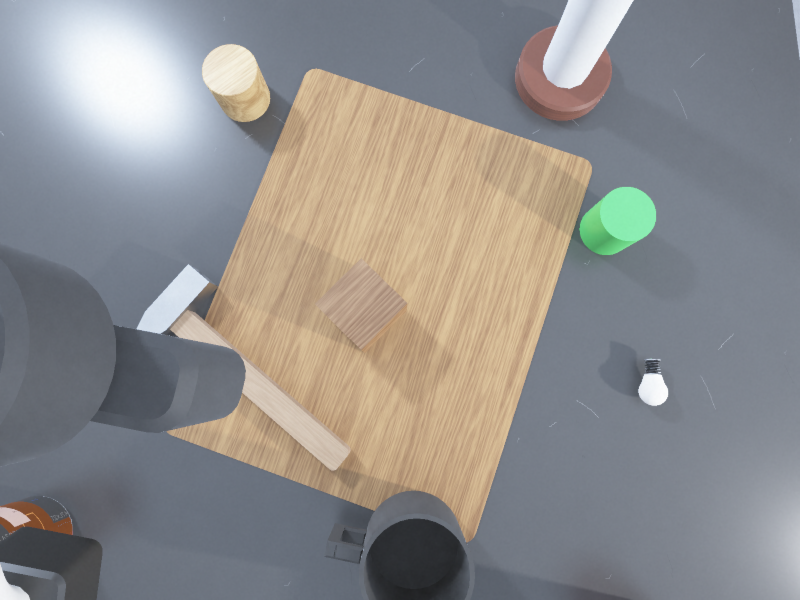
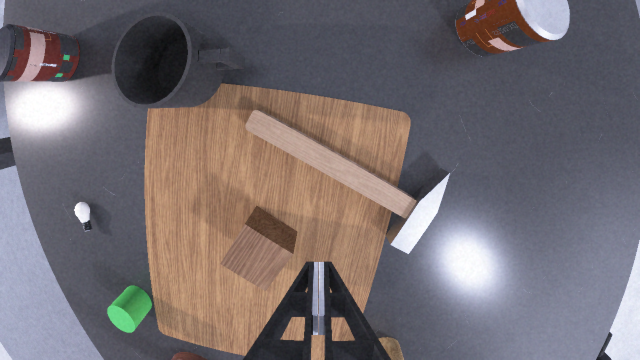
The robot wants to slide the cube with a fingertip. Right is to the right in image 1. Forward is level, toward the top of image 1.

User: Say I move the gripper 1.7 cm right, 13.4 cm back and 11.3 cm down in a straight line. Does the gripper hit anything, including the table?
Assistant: No
